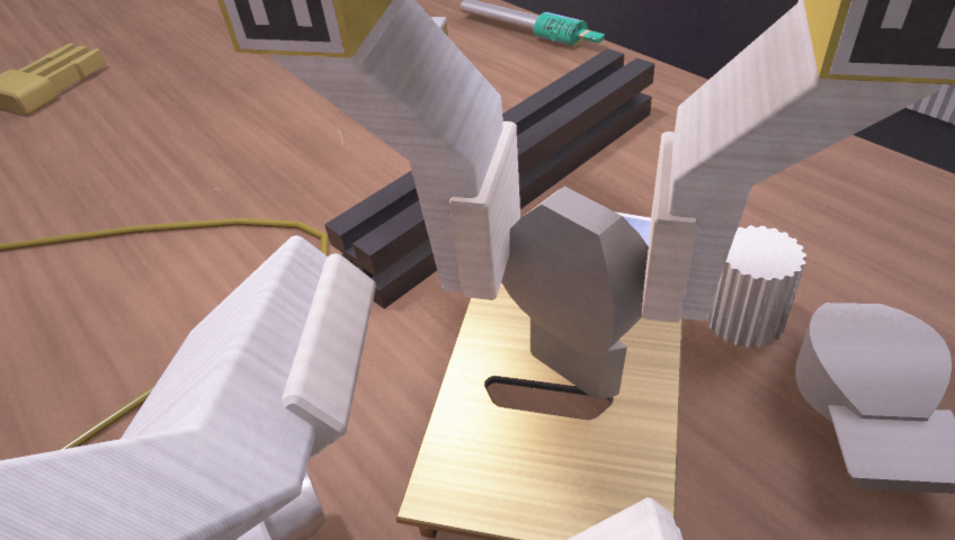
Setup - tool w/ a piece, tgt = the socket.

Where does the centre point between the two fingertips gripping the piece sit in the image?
(576, 263)
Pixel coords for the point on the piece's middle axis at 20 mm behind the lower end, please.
(573, 309)
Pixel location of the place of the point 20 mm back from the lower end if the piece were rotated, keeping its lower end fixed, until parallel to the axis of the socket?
(568, 308)
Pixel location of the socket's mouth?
(546, 397)
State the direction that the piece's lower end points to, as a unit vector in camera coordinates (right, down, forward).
[0.04, 0.71, 0.70]
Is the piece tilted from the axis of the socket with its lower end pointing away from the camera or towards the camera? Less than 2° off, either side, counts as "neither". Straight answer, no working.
neither
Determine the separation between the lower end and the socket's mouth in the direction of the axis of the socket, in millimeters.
1.7
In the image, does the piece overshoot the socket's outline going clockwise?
Yes.
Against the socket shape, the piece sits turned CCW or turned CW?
CW
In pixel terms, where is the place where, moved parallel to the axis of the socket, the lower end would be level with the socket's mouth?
(568, 376)
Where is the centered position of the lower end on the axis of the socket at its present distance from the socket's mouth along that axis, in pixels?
(545, 393)
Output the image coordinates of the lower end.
(568, 371)
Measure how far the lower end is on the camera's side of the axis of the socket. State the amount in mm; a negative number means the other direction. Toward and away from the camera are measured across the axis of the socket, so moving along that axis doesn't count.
-5.8
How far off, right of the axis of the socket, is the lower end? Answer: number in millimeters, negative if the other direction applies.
4.8
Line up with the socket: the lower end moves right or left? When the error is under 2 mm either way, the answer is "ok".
left
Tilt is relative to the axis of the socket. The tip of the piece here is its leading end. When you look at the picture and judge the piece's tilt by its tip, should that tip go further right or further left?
The tip should go further right.
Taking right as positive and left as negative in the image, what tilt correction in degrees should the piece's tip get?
3°
